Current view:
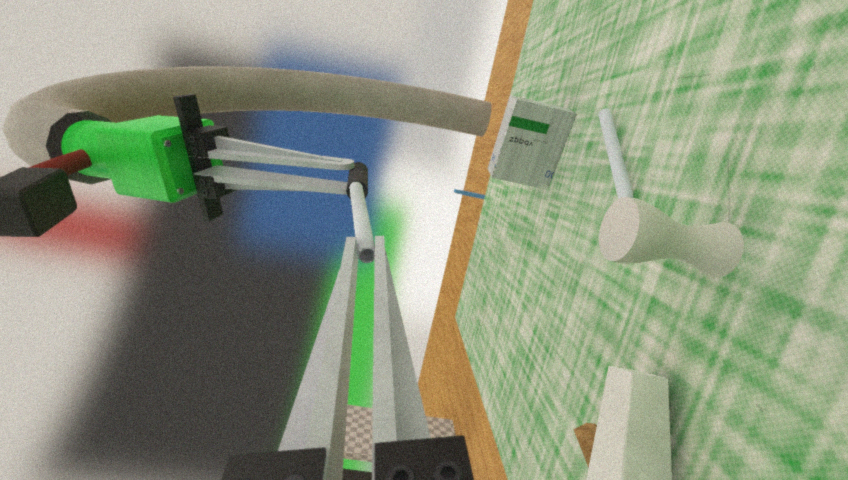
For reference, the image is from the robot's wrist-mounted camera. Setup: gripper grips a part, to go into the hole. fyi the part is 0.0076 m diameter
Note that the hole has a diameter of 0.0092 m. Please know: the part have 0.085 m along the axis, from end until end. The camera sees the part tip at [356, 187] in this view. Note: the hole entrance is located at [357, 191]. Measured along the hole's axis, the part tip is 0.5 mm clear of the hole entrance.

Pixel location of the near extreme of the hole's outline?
[357, 184]

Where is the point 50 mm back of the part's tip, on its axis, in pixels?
[361, 221]

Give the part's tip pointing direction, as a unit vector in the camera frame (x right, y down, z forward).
[-0.20, -0.44, 0.87]

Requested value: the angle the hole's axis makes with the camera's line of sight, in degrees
20 deg

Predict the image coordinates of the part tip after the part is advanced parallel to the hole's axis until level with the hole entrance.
[356, 187]

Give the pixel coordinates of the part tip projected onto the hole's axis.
[357, 191]

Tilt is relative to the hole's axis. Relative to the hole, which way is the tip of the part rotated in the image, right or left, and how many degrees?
Left, 5 degrees
